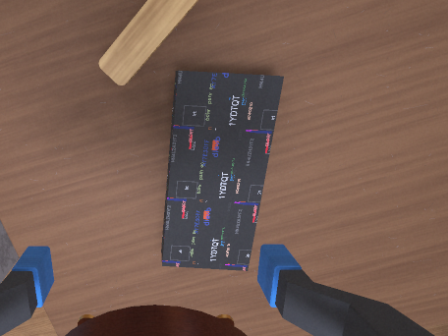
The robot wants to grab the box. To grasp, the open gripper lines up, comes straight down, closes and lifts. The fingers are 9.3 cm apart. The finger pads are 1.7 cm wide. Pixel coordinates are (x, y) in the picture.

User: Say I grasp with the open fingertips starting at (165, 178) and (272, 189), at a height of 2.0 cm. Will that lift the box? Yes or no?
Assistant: Yes
